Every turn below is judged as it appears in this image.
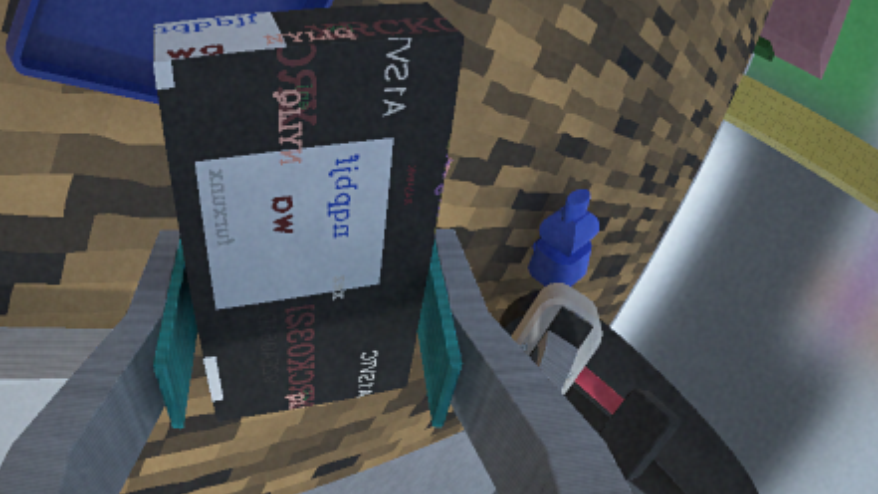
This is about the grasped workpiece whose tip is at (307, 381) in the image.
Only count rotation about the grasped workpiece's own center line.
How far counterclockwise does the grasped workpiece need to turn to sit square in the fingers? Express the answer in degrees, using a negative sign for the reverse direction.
-12

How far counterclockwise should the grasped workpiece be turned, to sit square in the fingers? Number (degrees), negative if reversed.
-12
